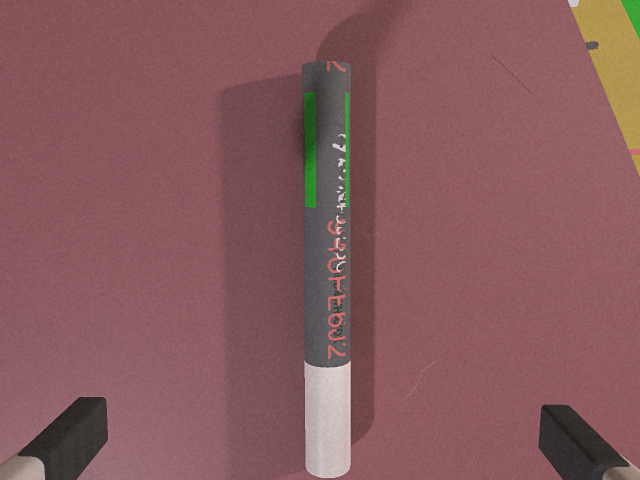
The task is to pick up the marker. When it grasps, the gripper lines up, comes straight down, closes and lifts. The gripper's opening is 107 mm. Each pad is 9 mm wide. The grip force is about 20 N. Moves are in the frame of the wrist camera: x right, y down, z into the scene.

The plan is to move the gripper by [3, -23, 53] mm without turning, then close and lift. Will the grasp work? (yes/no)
yes

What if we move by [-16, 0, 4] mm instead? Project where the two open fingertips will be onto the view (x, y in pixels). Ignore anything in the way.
[52, 414] and [471, 421]
